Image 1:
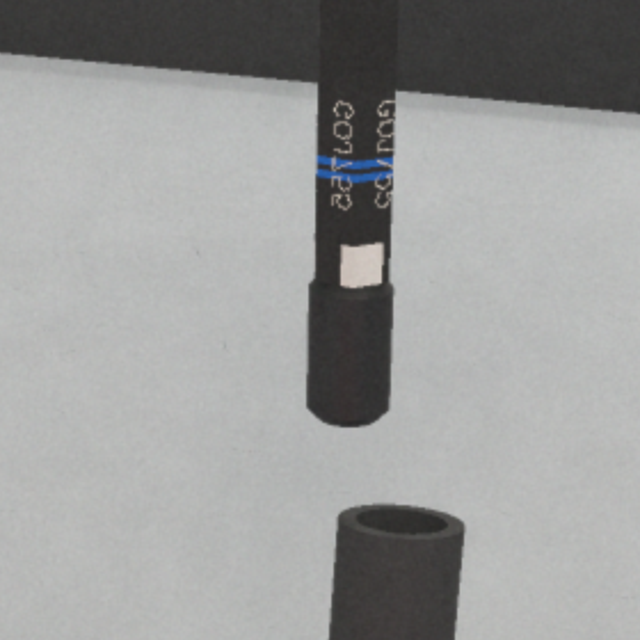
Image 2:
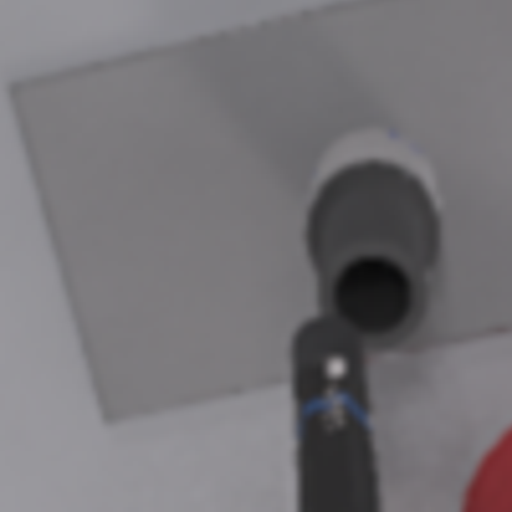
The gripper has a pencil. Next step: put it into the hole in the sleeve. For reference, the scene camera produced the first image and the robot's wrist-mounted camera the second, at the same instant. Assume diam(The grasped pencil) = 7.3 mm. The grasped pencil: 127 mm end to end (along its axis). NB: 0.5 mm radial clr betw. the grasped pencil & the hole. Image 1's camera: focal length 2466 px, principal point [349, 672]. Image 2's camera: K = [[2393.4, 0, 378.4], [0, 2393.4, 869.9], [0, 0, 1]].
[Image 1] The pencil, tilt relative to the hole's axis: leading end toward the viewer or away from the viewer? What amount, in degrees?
7° away

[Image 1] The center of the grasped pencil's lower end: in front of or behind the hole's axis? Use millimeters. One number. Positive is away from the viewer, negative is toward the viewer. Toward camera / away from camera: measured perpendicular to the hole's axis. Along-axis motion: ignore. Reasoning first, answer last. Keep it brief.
Image 1: leading end at [347, 416], hole at [401, 521]
Image 2: leading end at [326, 346], hole at [372, 295]
Let g be the gap along the axis, d the offset away from image 1's camera, and s the offset to the right in image 1
s ≈ -5.4 mm
In image 1 it looks 8.6 mm out along the axis: 0.97 g + 0.26 d = 8.6
In image 2 it looks 4.9 mm out along the axis: 0.21 g - 0.75 d - 0.63 s = 4.9
Solving: g = 8.7 mm, d = 0.5 mm
Answer: +0.5

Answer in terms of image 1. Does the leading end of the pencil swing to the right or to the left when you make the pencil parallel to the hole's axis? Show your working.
Leading end at [347, 416]
30 mm back along its center line: [356, 69]
If it were straight, that would be at [374, 63]
The difference has a component of 16.3 px to the left
At about 12.14 px/mm, that's 16.3 / 12.14 = 1.3 mm
Its rear end leans asin(1.3 / 30) = 2° that way, so its leading end points to the right
Answer: left
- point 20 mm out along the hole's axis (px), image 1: [420, 295]
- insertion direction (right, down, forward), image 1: [-0.07, 0.94, 0.32]
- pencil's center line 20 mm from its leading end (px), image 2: [332, 424]
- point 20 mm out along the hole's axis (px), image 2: [372, 342]
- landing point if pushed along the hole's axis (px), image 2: [328, 326]
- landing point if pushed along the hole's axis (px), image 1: [340, 515]
